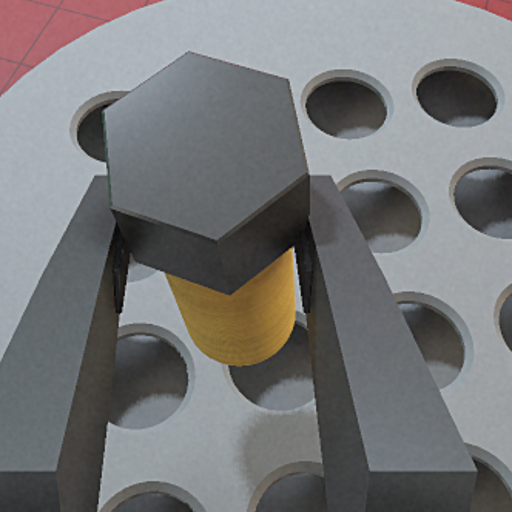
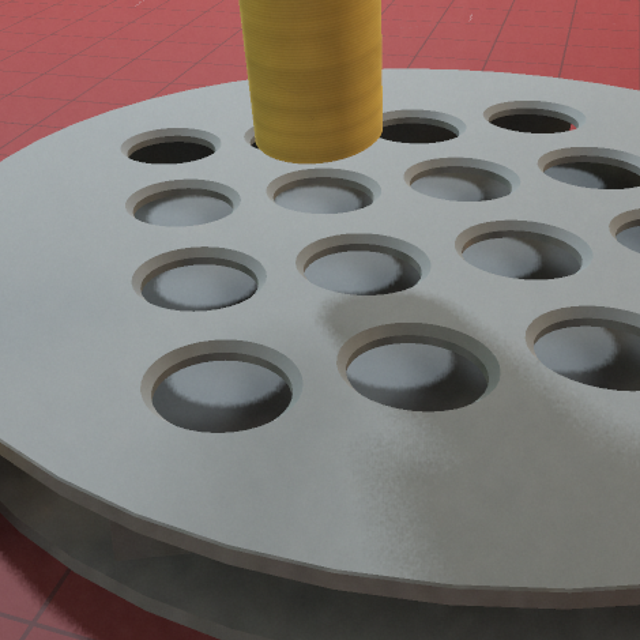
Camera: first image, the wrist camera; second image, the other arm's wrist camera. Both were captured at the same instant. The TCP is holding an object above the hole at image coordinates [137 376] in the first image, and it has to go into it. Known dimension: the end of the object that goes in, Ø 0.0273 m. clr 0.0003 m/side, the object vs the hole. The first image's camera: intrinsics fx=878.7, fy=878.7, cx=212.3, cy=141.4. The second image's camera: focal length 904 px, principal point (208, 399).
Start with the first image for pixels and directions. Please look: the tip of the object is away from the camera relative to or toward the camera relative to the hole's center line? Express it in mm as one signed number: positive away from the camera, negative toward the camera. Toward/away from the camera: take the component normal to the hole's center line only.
1.2

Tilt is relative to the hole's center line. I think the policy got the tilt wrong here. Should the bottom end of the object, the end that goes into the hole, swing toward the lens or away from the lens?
toward

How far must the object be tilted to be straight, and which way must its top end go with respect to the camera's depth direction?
7 degrees, top end away from the camera

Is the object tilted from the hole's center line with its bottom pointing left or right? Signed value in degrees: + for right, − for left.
6

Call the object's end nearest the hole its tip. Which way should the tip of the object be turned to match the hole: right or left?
Left

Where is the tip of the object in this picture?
(239, 310)

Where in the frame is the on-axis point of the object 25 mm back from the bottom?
(231, 273)

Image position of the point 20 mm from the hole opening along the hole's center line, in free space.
(132, 344)

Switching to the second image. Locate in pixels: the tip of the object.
(318, 131)

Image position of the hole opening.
(198, 277)

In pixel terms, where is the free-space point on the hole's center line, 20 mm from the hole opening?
(194, 196)

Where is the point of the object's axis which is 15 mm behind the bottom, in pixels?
(313, 63)

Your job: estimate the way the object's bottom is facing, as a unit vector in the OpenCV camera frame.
[0.14, 0.72, 0.68]

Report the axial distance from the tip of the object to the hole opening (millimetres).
32.8 mm

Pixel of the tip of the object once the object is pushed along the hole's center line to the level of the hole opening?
(314, 267)

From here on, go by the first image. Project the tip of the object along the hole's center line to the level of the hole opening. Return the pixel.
(236, 365)

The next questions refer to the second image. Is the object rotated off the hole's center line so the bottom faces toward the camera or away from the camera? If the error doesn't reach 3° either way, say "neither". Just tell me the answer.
Away

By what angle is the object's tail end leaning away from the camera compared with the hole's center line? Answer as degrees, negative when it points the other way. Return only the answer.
-8
